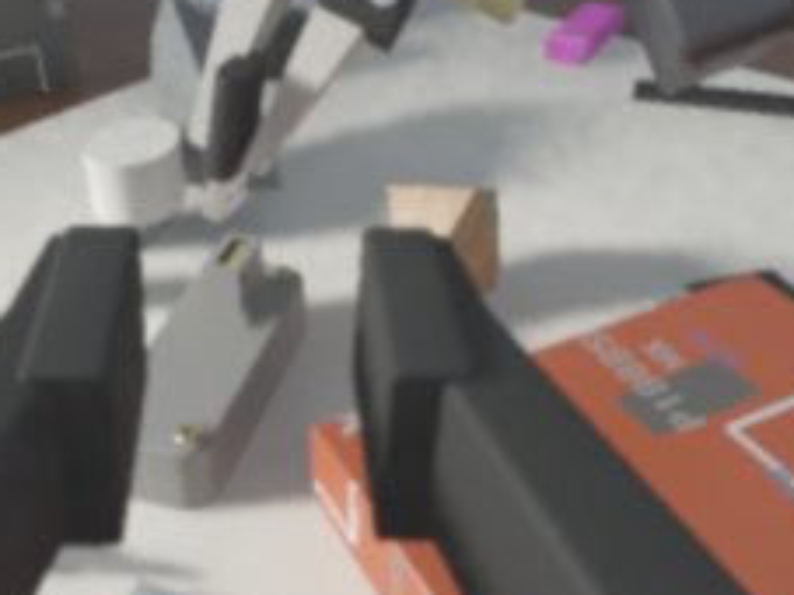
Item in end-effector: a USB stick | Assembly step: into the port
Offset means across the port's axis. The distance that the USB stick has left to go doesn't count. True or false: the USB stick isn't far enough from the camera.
True
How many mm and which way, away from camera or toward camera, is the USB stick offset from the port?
4.2 mm toward the camera.
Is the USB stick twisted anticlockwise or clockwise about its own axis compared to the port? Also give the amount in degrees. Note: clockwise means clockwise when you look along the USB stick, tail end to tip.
Hard to tell from this view: somewhere between 18° clockwise and 15° anticlockwise. A closer look or another angle would help.
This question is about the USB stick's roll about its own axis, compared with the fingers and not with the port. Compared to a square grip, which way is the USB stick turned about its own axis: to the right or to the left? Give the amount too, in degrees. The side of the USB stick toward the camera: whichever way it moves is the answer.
Hard to tell from this view: probably between 16° left and 17° right. A closer look or another angle would help.
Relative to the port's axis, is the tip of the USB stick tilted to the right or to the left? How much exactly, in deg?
left, 10°
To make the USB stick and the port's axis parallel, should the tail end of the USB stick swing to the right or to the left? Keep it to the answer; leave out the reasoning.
left
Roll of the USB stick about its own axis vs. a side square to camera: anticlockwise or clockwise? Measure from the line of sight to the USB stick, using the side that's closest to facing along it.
clockwise
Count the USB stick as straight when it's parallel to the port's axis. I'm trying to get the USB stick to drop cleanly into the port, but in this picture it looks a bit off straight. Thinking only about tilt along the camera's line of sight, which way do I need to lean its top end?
Away from the camera
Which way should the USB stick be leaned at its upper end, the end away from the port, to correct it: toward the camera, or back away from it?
Back away from it
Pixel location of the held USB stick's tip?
(224, 208)
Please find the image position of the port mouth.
(232, 252)
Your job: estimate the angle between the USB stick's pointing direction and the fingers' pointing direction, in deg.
33°
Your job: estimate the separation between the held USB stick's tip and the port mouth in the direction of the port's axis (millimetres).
15.6 mm
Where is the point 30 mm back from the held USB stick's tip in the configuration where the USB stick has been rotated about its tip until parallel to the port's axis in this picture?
(213, 95)
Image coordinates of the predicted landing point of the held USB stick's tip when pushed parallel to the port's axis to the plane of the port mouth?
(229, 261)
